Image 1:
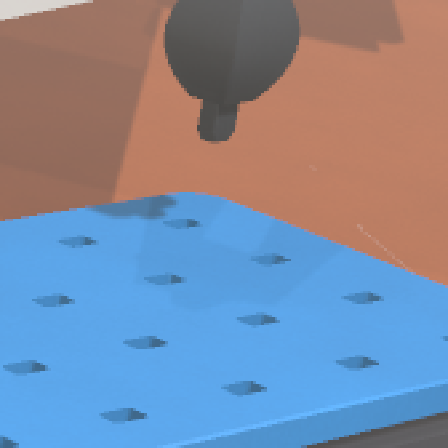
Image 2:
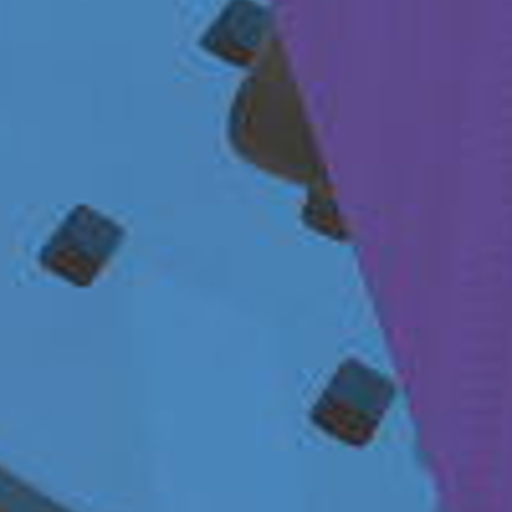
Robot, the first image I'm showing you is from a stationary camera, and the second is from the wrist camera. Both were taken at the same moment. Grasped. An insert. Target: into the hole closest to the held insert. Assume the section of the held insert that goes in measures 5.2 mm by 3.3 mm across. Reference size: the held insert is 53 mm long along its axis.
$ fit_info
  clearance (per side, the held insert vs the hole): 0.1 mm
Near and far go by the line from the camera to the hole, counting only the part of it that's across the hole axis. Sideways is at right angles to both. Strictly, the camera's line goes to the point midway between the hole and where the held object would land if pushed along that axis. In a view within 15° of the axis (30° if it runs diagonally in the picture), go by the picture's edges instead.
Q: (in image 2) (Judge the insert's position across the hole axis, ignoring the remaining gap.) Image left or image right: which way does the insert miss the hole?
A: Image left

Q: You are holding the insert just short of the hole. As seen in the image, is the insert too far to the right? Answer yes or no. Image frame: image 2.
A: No

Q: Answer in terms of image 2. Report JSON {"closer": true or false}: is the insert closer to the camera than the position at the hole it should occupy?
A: {"closer": false}

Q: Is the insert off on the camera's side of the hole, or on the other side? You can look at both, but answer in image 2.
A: the other side

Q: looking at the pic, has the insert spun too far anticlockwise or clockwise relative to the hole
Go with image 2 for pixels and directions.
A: anticlockwise

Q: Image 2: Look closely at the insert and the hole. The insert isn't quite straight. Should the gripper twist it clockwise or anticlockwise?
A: clockwise

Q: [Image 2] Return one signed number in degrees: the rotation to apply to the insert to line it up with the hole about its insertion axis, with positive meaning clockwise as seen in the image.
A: 8.1
